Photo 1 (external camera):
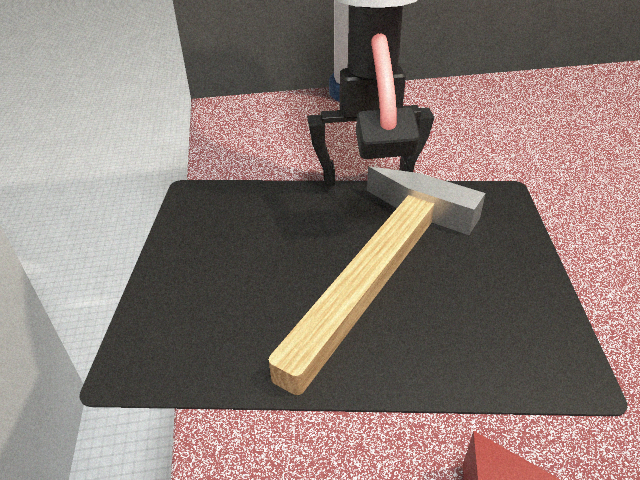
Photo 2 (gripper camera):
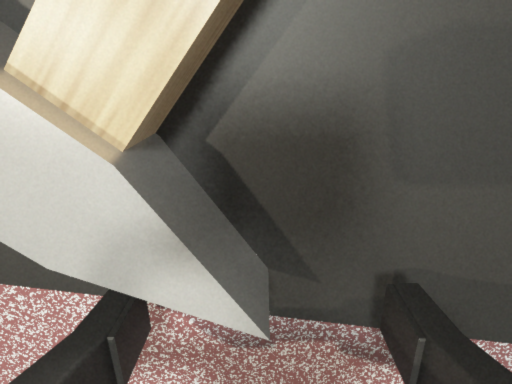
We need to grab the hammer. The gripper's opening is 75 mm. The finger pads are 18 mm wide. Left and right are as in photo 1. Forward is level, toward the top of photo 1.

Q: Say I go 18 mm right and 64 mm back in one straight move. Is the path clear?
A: No.
